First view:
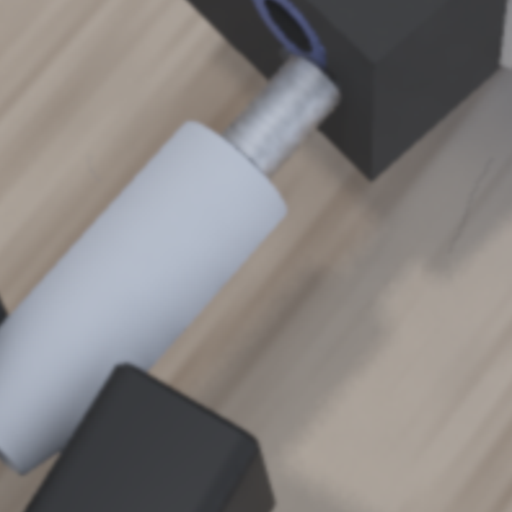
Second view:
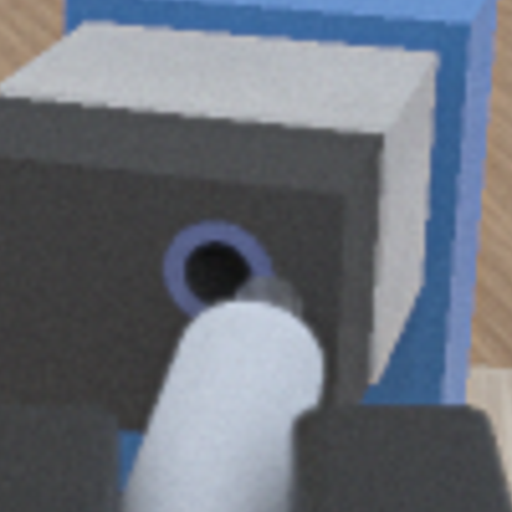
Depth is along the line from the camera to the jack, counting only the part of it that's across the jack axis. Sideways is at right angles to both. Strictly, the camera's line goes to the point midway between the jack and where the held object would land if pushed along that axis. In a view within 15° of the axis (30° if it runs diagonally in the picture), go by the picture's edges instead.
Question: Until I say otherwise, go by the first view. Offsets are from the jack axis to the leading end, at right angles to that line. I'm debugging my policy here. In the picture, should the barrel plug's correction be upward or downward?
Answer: Upward

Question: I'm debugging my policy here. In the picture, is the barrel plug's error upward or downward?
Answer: Downward

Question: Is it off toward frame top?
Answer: No

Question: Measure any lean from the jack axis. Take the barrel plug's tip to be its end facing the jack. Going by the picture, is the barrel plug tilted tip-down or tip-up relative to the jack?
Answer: tip-up

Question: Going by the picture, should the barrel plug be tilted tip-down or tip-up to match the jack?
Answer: tip-down

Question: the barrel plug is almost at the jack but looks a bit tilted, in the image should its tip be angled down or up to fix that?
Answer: its tip should be angled down.
